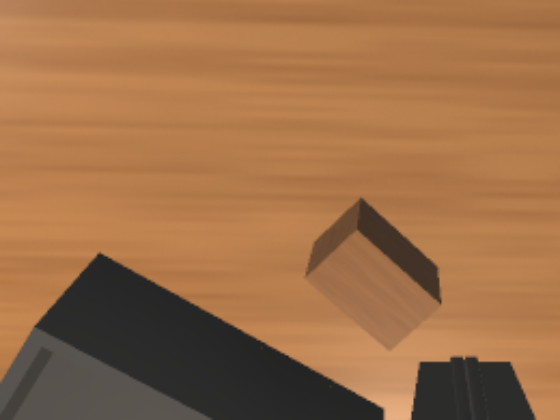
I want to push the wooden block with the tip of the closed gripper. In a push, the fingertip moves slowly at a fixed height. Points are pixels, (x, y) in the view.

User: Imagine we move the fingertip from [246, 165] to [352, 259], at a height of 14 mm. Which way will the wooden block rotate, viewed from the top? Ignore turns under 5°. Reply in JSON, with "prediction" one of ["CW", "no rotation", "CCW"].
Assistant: {"prediction": "no rotation"}
